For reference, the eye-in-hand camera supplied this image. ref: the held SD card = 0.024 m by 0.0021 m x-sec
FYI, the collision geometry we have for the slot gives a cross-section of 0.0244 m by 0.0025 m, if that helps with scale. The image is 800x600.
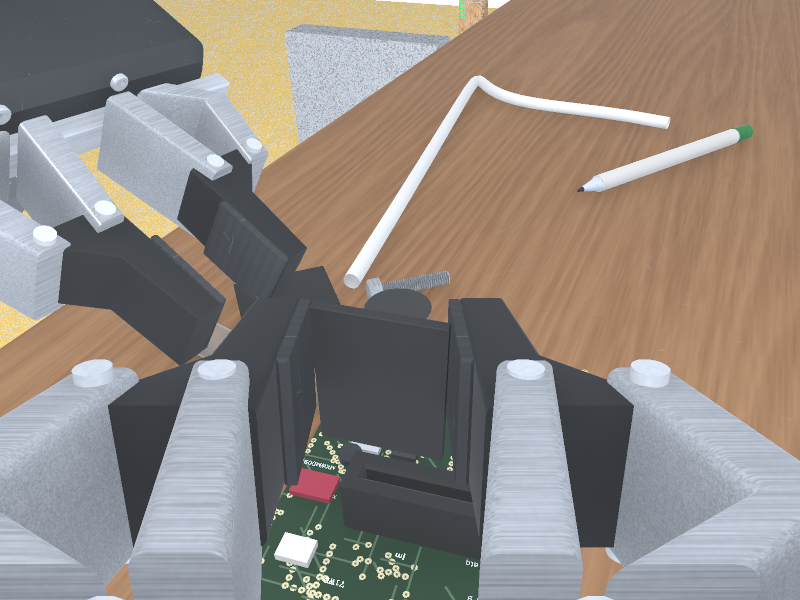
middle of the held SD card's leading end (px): (382, 444)
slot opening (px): (420, 483)
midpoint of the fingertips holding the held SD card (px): (380, 353)
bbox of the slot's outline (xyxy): [361, 466, 480, 502]
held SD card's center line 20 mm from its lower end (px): (380, 368)
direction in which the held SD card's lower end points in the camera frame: [0.00, 0.80, 0.60]
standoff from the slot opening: 11.7 mm
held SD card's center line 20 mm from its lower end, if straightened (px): (376, 367)
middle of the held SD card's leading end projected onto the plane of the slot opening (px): (385, 483)
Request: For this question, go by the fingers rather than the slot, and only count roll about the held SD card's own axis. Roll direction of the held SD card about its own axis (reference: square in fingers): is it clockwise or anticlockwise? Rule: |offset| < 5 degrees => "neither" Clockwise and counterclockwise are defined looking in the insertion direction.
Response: clockwise
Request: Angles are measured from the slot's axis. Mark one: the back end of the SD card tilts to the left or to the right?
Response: right
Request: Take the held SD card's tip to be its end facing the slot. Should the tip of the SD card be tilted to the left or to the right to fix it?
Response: The tip should be tilted to the right.
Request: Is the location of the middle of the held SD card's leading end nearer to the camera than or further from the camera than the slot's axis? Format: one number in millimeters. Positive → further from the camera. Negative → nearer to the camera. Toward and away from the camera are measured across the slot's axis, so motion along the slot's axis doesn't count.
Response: 0.6
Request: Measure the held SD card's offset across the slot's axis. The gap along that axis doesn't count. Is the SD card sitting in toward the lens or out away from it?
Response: out
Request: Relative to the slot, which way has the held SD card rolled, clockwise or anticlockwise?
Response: anticlockwise
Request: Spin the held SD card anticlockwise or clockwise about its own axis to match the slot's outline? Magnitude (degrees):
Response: 2 degrees clockwise
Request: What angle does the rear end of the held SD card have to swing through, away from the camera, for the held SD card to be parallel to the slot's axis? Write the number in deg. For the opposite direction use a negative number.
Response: 1
